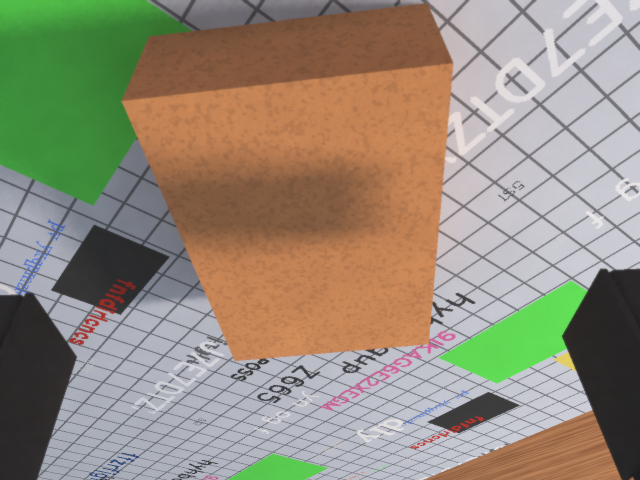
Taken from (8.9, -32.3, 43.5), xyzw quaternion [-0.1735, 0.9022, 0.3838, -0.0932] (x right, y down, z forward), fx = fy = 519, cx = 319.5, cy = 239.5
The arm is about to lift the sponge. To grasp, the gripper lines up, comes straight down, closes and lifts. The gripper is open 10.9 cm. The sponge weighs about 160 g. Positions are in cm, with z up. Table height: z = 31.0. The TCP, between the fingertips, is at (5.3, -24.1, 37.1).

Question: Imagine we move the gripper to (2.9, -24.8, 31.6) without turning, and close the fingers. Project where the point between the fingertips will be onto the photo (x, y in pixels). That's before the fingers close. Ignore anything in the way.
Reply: (397, 160)

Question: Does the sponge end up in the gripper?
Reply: No

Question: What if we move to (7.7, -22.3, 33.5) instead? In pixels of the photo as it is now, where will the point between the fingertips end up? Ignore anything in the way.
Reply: (203, 221)
